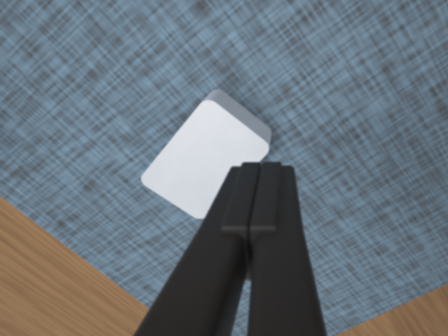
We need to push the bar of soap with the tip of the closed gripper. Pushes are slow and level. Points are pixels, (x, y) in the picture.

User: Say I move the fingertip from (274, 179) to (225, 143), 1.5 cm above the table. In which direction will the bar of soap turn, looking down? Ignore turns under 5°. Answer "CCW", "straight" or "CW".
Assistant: CCW
